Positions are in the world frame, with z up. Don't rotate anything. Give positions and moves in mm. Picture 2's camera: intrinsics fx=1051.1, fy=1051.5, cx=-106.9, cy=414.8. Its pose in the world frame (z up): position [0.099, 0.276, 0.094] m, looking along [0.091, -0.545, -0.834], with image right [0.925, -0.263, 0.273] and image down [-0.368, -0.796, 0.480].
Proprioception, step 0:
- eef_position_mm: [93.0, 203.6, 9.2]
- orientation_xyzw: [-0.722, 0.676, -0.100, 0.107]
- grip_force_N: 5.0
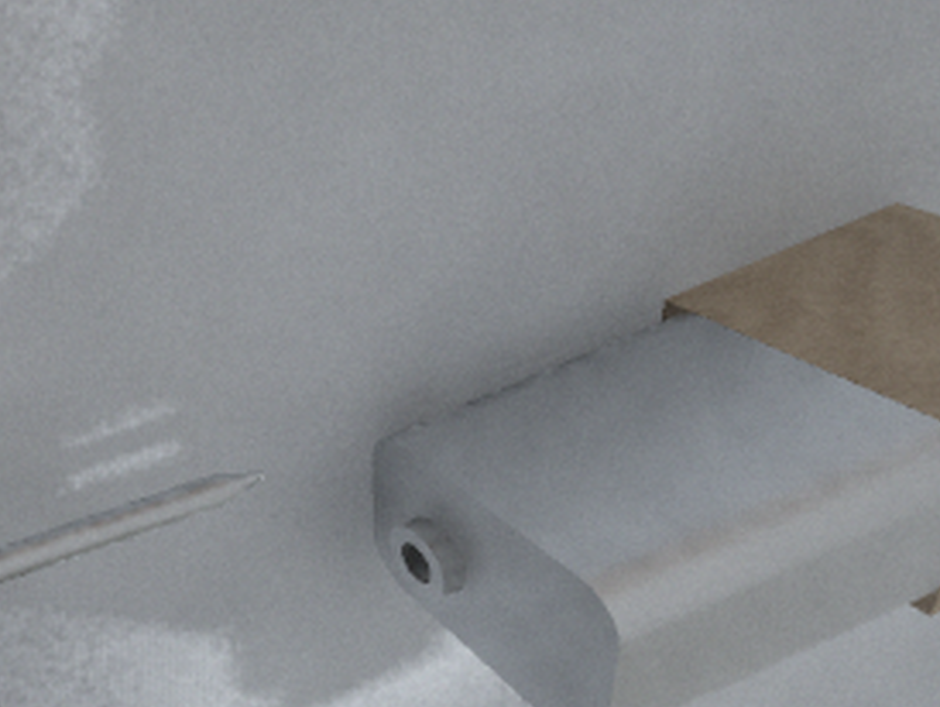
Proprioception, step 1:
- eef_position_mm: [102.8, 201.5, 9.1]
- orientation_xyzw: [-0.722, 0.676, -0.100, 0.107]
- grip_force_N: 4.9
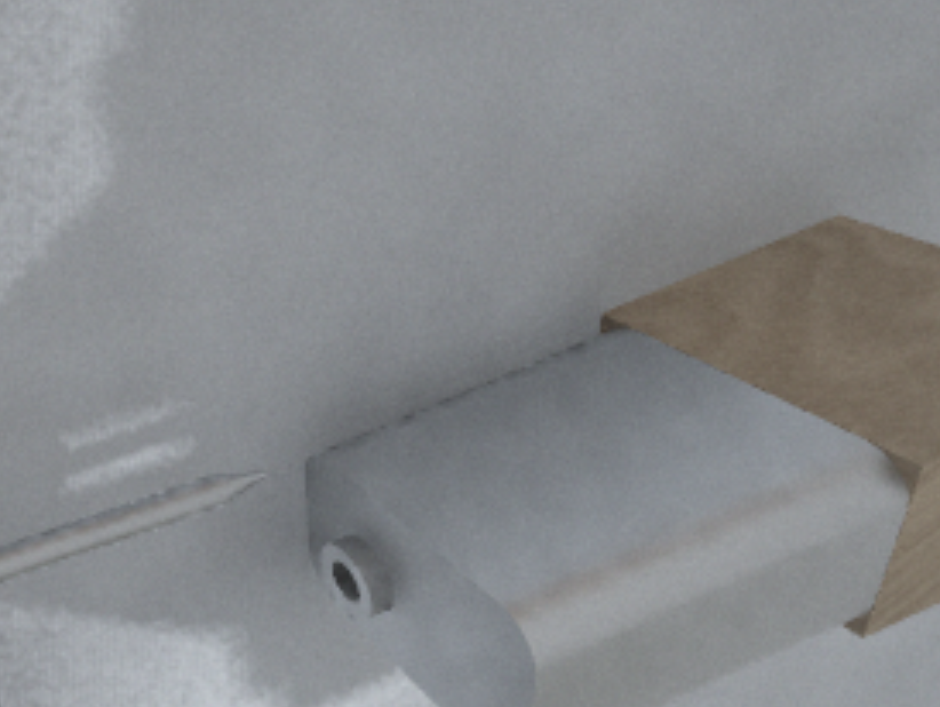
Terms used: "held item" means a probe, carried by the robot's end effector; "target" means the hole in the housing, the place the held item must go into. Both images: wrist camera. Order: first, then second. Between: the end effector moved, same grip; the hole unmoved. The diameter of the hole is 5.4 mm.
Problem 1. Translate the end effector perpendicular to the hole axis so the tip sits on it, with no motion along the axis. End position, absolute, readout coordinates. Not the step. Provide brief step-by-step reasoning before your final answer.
Now at [102.8, 201.5, 9.1]
Move by [0.0, -22.0, -0.4]
x: 102.8 + 0.0 = 102.8
y: 201.5 - 22.0 = 179.5
z: 9.1 - 0.4 = 8.7
Answer: [102.8, 179.5, 8.7]
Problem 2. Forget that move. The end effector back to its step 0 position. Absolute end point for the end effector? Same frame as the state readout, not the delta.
[93.0, 203.6, 9.2]
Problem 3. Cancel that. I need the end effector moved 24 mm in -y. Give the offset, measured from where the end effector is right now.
[0.0, -24.0, 0.0]
